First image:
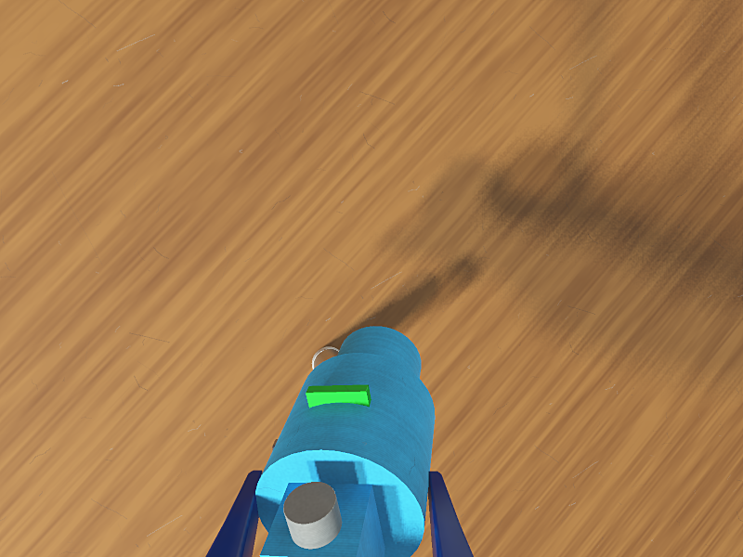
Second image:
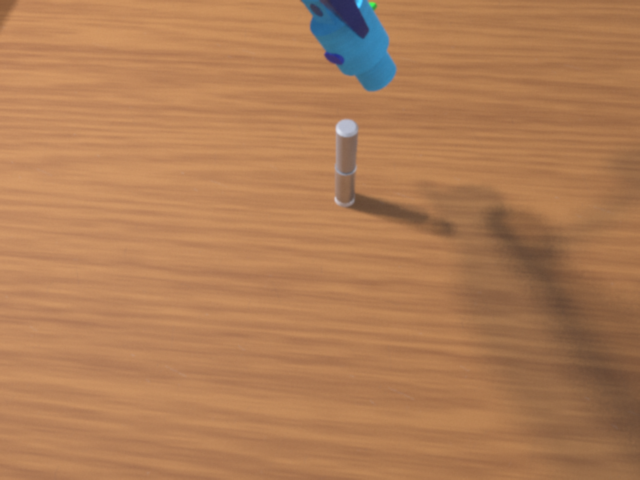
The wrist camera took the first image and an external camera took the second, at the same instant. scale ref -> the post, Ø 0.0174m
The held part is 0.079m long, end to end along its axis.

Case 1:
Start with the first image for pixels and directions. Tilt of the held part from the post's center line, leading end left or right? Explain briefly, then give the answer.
Leading end at [379, 361]
50 mm back along its center line: [347, 479]
If it were straight, that would be at [427, 406]
The difference has a component of 72.8 px left
At about 4.09 px/mm, that's 72.8 / 4.09 = 17.8 mm
Its rear end leans asin(17.8 / 50) = 21° that way, so its leading end points right
=> Right
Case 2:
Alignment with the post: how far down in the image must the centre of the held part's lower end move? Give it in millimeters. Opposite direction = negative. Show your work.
Leading end at [379, 361], post at [364, 421]
Gap along the axis ≈ 31.1 mm
Pushed straight on, it lands at [361, 344]
Its miss has a component of 76.7 px up in the image
Scale that way ≈ 2.57 px/mm
Offset = 76.7 / 2.57 = 29.8 mm
=> +29.8
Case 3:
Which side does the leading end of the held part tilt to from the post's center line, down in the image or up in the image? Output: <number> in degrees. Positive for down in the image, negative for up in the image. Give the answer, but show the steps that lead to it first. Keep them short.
Leading end at [379, 361]
50 mm back along its center line: [347, 479]
If it were straight, that would be at [427, 406]
The difference has a component of 78.6 px down in the image
At about 4.11 px/mm, that's 78.6 / 4.11 = 19.1 mm
Its rear end leans asin(19.1 / 50) = 22° that way, so its leading end points up in the image
=> -22
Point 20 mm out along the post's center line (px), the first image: [375, 439]
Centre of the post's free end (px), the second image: [347, 126]
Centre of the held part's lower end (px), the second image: [379, 76]
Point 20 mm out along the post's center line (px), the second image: [347, 108]
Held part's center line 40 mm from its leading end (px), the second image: [351, 35]
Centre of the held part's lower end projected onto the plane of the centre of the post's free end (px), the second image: [375, 106]
